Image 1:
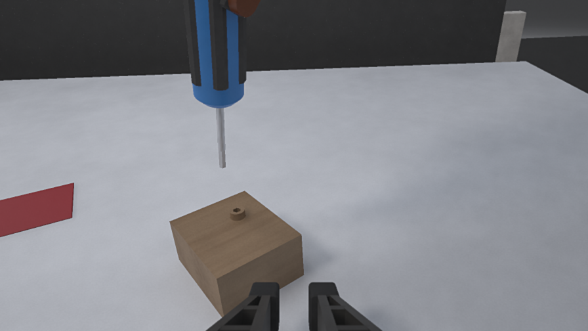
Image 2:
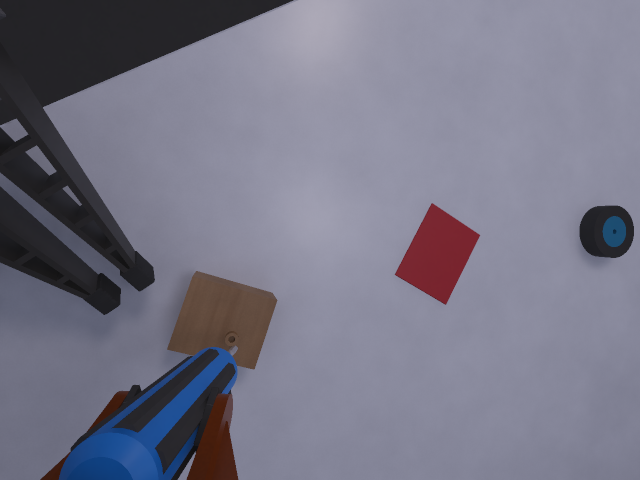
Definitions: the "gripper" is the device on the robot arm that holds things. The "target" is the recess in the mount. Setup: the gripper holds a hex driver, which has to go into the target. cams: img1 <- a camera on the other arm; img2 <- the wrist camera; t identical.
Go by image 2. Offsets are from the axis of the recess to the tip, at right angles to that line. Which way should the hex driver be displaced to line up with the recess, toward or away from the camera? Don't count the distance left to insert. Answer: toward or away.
away

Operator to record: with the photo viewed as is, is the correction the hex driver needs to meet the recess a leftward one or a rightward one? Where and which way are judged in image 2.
Leftward

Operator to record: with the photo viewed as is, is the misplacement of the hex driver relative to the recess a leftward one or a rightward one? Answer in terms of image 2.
Rightward

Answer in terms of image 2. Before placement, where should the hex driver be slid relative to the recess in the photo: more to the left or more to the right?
It should be slid more to the left.

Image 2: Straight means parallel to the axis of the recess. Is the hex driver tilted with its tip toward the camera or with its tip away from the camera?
It's tilted 7° with its tip away from the camera.

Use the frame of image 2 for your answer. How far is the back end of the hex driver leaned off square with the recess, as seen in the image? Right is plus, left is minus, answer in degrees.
-14°

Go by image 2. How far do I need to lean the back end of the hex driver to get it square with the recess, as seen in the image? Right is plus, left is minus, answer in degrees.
14°
